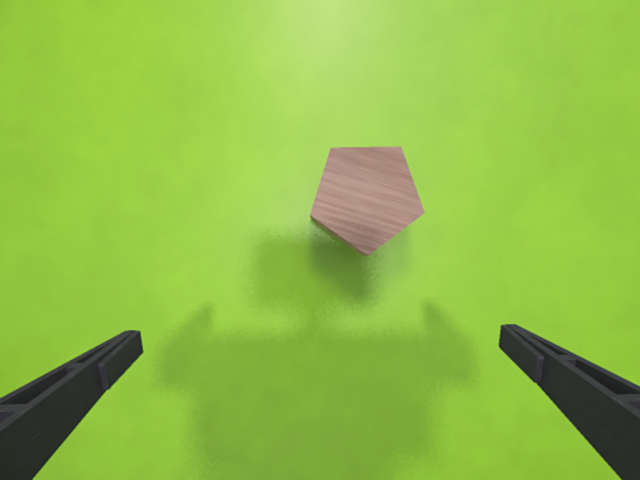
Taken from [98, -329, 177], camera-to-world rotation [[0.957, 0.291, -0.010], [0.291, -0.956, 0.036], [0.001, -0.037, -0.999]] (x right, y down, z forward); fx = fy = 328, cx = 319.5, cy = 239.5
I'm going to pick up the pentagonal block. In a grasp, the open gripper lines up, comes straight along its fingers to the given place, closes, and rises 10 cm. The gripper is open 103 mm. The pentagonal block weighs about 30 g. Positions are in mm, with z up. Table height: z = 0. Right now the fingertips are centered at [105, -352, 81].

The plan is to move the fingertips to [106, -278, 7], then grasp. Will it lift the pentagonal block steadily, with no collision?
Yes
